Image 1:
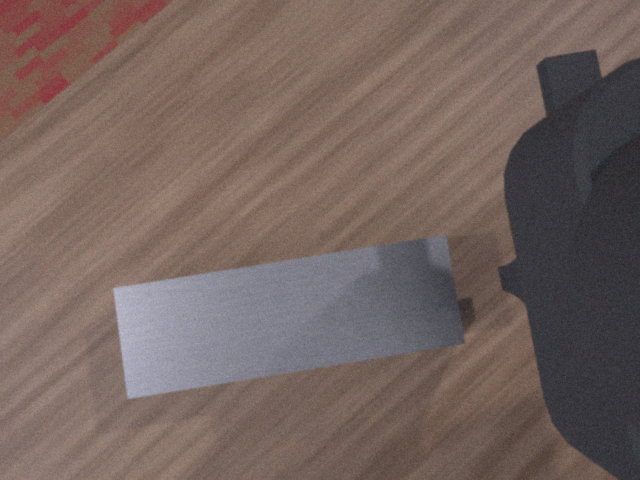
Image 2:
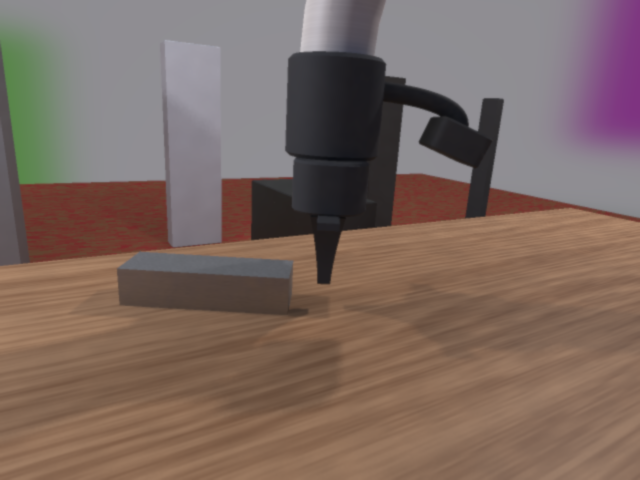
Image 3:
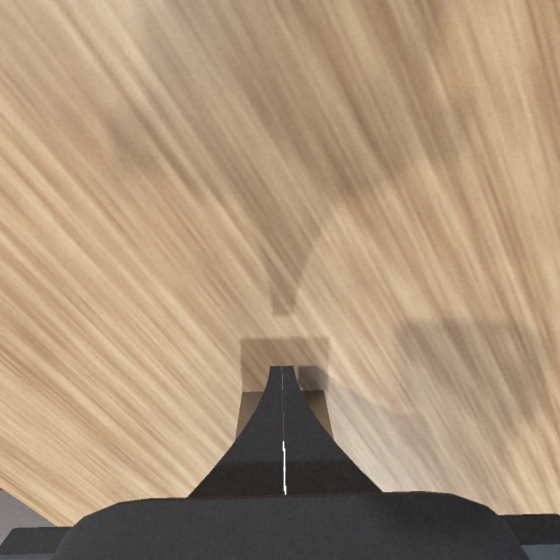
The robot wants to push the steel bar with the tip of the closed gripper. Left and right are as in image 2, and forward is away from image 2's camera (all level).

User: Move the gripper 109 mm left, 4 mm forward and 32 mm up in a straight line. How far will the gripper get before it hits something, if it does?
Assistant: About 22 mm
